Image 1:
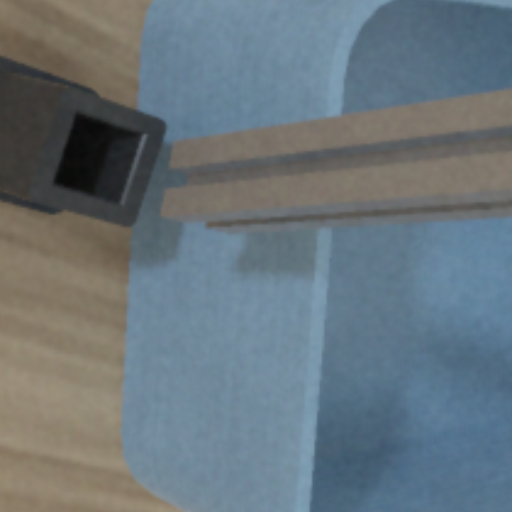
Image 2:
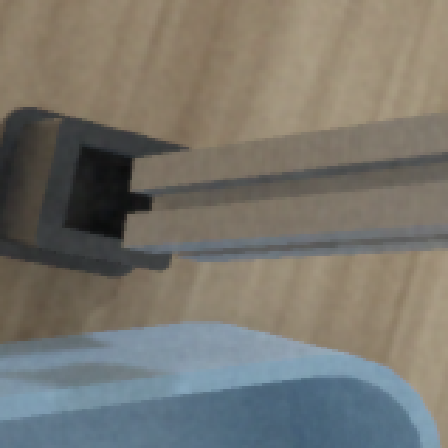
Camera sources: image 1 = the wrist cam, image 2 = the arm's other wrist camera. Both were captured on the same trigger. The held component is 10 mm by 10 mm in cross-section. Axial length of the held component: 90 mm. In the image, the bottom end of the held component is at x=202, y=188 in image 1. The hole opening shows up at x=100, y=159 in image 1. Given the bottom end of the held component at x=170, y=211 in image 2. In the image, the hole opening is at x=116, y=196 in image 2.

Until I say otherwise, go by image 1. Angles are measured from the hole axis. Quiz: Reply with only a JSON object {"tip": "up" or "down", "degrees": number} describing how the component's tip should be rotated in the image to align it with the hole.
{"tip": "up", "degrees": 11.7}

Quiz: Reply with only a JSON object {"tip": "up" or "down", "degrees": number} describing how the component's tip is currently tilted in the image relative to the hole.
{"tip": "down", "degrees": 11.7}

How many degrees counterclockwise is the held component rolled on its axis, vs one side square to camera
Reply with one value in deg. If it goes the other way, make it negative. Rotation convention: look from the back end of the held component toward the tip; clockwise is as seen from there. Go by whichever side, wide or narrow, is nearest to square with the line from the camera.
-19.4

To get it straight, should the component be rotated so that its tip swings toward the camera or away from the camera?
Toward the camera

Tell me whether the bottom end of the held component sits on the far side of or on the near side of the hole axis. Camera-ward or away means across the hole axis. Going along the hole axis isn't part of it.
far side

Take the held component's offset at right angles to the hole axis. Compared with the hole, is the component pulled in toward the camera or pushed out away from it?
Pushed out

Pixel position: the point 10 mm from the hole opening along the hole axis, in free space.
x=139, y=171

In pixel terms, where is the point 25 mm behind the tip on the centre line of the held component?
x=314, y=176

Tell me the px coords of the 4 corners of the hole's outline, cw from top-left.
x=78, y=112, x=144, y=135, x=121, y=203, x=54, y=184

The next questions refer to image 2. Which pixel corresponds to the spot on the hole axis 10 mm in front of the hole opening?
x=139, y=197

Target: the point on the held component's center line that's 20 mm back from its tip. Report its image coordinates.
x=271, y=201

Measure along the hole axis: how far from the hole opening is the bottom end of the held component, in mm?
22.4 mm

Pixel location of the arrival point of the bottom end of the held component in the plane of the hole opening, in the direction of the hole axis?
x=115, y=207

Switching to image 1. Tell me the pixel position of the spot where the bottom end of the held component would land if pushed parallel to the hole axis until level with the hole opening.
x=109, y=161
